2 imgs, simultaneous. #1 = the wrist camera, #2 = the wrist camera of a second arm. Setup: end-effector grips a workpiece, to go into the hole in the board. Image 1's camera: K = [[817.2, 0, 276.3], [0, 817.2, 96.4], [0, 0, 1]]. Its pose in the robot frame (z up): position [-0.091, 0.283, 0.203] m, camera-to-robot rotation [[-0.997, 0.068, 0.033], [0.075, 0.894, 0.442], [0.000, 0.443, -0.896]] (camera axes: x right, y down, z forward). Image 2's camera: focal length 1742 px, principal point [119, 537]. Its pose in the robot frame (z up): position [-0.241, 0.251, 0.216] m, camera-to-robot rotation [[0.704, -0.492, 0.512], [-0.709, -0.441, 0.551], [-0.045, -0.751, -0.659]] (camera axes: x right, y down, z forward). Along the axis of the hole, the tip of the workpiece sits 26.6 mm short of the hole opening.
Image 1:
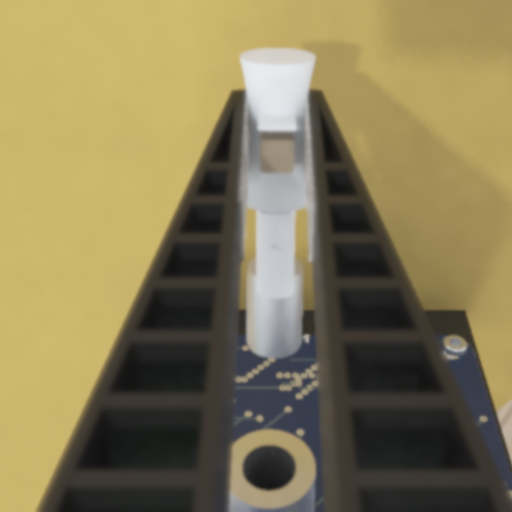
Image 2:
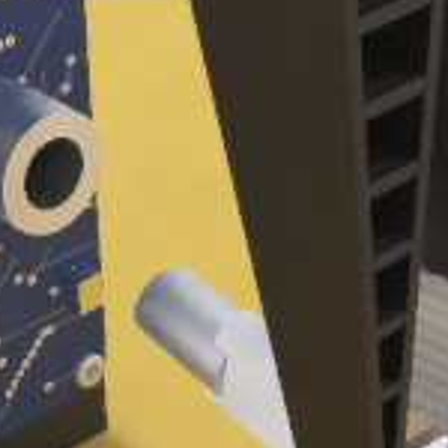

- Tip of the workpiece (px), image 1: [274, 343]
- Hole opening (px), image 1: [269, 467]
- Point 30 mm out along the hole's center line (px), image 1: [269, 366]
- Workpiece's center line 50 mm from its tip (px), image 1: [277, 126]
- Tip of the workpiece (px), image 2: [161, 297]
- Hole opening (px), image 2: [54, 174]
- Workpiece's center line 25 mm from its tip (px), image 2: [272, 390]
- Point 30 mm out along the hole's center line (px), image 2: [180, 245]
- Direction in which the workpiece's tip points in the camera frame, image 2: [-0.64, -0.61, 0.46]
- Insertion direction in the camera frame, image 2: [-0.65, -0.48, 0.59]
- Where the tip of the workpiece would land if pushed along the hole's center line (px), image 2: [53, 232]
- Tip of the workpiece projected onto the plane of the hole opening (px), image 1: [274, 429]

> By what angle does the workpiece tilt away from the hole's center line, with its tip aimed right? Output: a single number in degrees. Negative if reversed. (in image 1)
-1

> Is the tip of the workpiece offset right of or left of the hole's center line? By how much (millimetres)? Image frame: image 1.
Right, 1 mm

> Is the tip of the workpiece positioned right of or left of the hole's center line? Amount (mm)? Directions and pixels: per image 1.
Right, 1 mm

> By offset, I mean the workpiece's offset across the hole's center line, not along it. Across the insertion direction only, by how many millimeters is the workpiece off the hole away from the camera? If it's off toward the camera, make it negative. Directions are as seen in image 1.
+10 mm

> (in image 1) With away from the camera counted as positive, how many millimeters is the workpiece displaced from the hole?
10 mm

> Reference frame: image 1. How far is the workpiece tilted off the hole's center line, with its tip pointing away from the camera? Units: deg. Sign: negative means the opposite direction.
-11

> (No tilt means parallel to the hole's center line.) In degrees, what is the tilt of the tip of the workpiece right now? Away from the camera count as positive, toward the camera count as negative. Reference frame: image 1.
-11°
